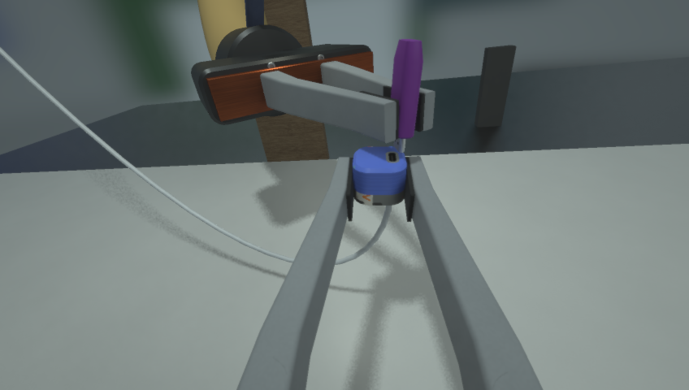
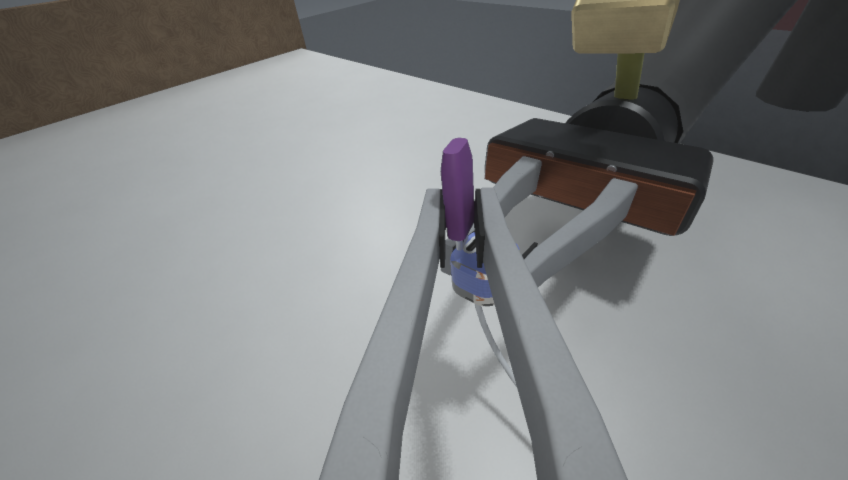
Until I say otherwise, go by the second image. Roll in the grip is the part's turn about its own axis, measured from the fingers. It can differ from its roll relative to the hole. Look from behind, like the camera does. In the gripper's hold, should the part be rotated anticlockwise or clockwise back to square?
It should be rotated anticlockwise by 21 degrees.
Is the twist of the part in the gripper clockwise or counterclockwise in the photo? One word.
clockwise
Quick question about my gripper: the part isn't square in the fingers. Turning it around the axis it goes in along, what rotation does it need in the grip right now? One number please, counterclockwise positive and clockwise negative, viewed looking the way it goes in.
21°
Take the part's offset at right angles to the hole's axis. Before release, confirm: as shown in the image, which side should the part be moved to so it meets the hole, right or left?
Right
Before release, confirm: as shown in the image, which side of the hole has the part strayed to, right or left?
Left
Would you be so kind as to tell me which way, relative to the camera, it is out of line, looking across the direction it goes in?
Toward the camera
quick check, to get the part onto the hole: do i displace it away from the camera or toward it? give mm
away from the camera, 1.6 mm
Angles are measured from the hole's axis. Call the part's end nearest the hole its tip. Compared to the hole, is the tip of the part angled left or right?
Right.
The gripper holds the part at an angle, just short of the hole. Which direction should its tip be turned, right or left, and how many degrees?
Left, 2 degrees
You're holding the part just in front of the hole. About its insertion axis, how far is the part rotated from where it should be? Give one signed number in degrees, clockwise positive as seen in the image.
-14°
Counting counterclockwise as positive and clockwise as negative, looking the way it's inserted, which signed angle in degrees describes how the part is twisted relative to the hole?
14°
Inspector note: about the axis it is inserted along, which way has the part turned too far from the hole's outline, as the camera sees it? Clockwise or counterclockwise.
counterclockwise
